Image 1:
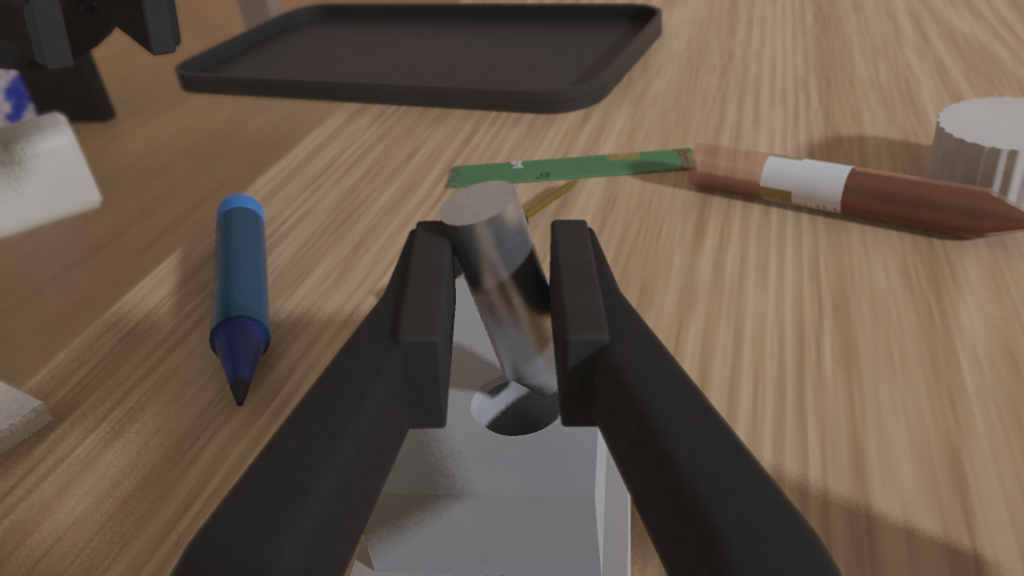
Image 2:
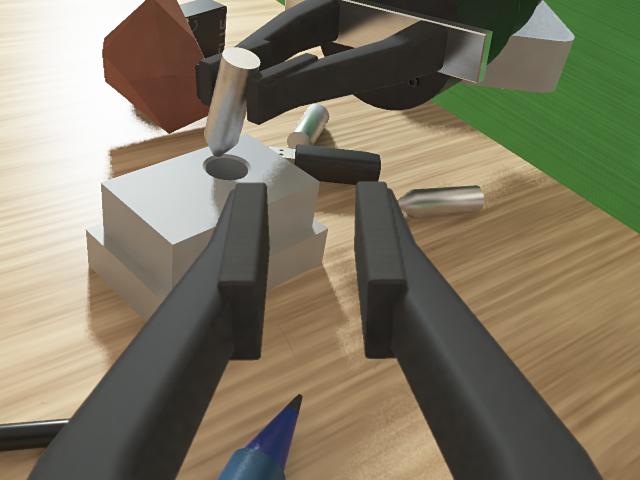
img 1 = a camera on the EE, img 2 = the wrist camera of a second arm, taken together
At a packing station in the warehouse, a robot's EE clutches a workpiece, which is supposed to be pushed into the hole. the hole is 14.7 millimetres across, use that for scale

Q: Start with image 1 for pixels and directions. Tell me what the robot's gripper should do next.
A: Tilt the workpiece's rear end 10° right, pivoting on its tip. Move the workpiece 5.2 mm left. Then slide it straight in.
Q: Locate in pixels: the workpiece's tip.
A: (546, 388)
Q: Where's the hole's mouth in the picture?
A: (518, 402)
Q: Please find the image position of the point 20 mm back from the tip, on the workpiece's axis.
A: (513, 297)
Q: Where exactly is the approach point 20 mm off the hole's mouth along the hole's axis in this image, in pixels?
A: (504, 308)
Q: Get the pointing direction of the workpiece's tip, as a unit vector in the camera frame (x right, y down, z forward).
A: [0.29, 0.78, 0.55]
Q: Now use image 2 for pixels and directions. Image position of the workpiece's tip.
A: (217, 153)
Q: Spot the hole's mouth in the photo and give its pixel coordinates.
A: (227, 166)
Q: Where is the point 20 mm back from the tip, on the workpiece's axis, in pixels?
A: (229, 105)
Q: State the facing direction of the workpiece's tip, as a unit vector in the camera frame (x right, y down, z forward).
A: [-0.30, 0.70, 0.65]
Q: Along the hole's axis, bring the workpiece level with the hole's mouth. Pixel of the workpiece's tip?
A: (216, 160)
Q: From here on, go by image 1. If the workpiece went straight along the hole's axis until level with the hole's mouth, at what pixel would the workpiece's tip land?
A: (548, 400)
